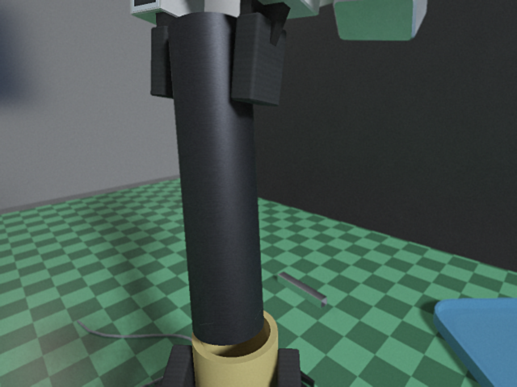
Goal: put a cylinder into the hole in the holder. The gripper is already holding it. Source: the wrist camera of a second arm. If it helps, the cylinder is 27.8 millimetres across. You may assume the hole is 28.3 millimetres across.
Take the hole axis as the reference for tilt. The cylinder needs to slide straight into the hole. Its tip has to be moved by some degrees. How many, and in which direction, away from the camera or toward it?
6 degrees, away from the camera.

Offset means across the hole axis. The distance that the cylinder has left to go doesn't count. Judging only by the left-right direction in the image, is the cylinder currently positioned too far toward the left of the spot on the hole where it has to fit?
Yes

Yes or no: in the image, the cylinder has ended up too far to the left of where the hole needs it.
Yes

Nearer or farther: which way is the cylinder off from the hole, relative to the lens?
Nearer

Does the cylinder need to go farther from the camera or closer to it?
Farther from the camera, by 1.1 mm.

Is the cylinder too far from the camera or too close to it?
Too close to the camera, by 1.1 mm.
